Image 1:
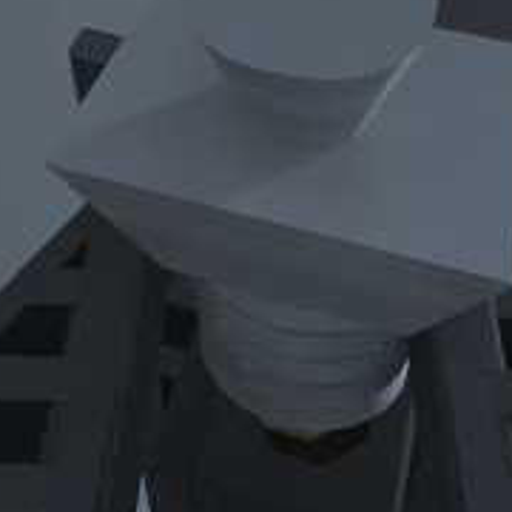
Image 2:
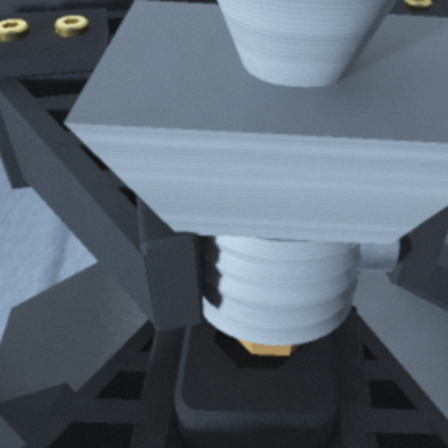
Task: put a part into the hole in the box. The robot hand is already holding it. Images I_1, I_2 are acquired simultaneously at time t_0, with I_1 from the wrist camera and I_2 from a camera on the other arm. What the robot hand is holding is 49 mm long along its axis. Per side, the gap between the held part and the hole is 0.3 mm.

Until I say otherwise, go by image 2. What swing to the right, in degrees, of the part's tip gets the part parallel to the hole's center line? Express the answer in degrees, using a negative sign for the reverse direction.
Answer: 1

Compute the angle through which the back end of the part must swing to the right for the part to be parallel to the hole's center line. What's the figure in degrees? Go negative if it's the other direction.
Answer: -1

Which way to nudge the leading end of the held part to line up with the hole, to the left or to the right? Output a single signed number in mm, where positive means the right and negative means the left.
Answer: -1.4

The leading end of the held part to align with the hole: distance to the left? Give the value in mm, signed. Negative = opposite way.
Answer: 1.4

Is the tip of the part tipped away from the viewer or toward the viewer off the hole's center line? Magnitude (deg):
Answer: away, 2 deg
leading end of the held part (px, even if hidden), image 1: (301, 377)
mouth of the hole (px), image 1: (315, 395)
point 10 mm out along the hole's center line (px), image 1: (318, 342)
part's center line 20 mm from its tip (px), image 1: (305, 250)
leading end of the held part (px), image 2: (270, 316)
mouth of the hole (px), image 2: (259, 327)
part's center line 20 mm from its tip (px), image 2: (281, 210)
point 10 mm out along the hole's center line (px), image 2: (261, 280)
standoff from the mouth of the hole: 2.6 mm
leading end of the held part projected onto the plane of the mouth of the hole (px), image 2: (270, 328)
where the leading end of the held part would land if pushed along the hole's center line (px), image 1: (301, 390)

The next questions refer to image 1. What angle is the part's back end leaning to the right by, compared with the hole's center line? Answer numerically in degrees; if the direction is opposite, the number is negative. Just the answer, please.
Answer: -1

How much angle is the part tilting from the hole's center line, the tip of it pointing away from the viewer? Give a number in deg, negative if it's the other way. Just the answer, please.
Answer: -2

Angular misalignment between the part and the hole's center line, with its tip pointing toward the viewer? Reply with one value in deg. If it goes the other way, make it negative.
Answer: 2
